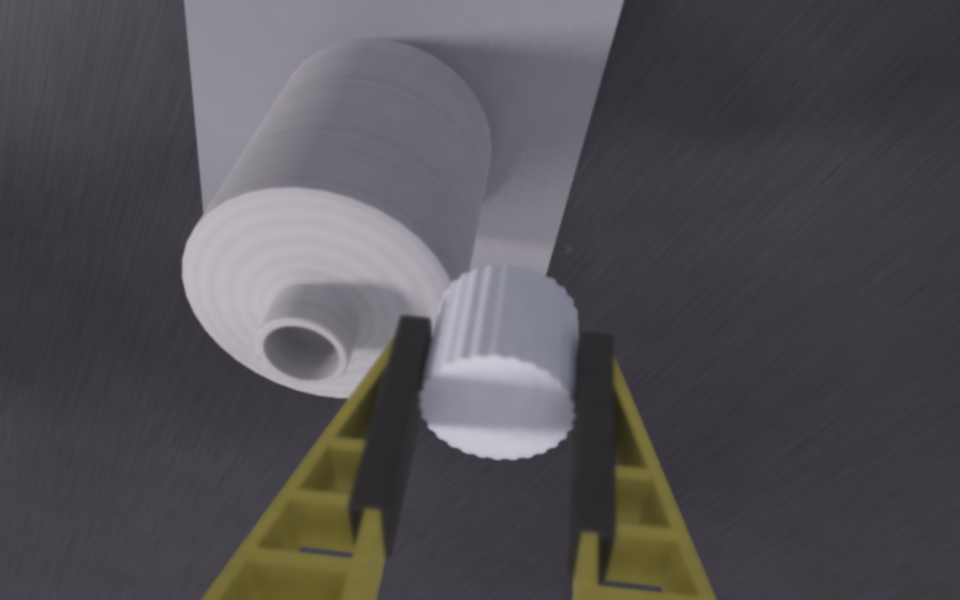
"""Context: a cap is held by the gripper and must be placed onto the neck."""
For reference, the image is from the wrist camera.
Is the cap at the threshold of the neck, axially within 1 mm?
Yes
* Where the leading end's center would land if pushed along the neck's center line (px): (508, 317)
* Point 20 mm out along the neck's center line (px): (267, 440)
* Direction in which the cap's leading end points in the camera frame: [0.11, -0.66, 0.74]

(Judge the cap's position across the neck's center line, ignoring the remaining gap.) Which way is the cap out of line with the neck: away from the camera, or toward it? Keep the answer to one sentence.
It is out of line toward the camera.

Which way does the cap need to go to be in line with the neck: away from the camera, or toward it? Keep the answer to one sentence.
It needs to go away from the camera.
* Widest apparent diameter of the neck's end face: 96 px
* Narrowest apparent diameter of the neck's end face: 62 px
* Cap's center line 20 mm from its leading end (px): (496, 409)
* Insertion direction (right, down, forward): [0.11, -0.66, 0.74]
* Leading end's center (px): (508, 318)
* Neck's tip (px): (301, 354)
